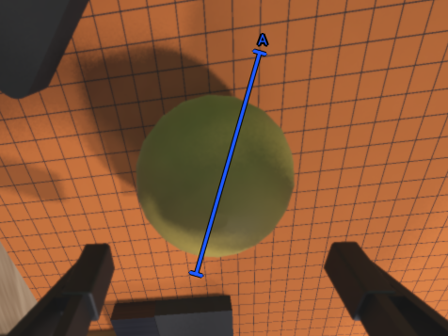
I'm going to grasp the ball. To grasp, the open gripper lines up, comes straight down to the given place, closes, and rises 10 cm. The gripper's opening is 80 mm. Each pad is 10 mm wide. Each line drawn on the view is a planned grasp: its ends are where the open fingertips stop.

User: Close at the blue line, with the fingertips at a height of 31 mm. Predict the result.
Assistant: It's held firmly, and lifts cleanly.
